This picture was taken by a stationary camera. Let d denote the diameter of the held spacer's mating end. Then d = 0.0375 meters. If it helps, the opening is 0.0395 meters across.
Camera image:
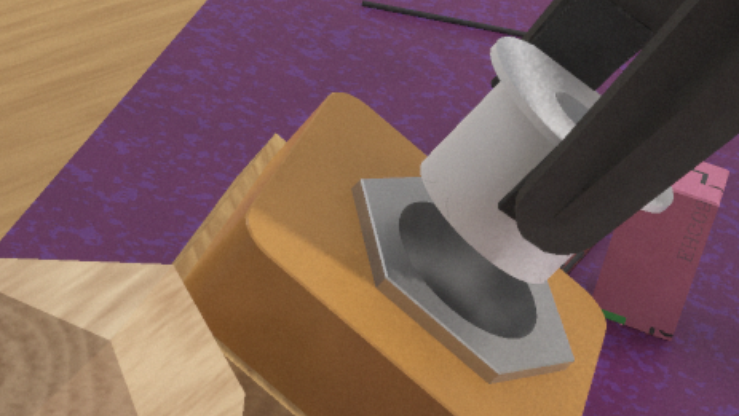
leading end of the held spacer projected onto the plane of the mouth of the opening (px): (448, 255)
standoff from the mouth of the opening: 12.8 mm
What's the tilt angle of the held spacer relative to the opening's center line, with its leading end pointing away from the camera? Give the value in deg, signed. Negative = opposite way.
-7
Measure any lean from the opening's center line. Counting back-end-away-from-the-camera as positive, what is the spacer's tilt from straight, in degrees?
7 degrees
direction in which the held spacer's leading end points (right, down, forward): [-0.61, 0.70, 0.37]
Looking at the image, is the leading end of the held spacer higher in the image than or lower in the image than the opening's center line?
higher
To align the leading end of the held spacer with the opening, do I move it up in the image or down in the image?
down
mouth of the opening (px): (468, 268)
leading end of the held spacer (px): (484, 219)
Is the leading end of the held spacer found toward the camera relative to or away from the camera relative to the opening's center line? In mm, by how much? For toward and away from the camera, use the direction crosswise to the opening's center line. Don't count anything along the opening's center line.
toward, 2.4 mm
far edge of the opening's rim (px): (495, 241)
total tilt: 7°
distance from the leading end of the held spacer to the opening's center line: 5.6 mm
